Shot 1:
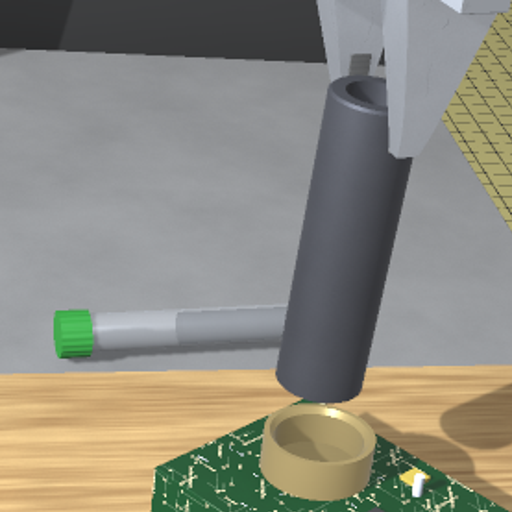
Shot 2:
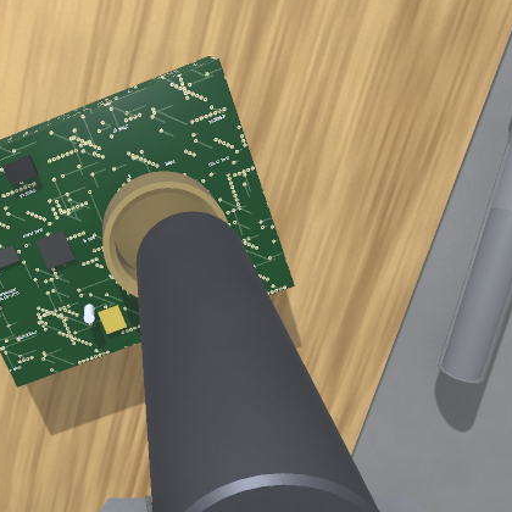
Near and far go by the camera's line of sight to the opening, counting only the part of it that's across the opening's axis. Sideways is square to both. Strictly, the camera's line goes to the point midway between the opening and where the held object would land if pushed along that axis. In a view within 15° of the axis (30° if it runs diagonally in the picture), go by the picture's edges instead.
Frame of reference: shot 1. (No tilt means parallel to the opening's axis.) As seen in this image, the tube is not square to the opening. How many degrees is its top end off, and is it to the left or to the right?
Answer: 2.8 degrees, to the right
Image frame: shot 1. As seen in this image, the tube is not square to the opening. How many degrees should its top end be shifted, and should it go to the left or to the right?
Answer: 2.8 degrees, to the left
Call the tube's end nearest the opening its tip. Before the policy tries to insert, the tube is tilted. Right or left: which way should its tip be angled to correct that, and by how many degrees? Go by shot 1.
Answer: Right, 2.8 degrees
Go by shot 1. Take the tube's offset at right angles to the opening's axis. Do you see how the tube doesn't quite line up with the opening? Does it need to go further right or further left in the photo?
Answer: It needs to go further right.
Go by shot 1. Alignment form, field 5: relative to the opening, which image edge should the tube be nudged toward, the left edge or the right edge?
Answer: Right edge
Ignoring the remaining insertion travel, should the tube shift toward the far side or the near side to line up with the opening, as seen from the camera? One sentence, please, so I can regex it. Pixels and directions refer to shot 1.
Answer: It should shift toward the near side.
